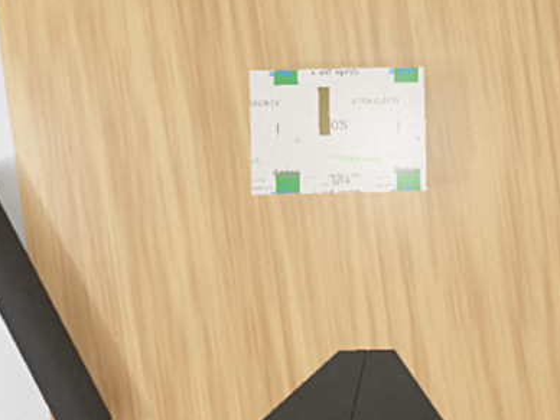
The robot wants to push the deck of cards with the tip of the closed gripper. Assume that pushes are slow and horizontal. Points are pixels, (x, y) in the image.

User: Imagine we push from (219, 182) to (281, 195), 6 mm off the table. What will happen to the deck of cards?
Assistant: It slides, and turns counterclockwise by about 15° (seen from above).
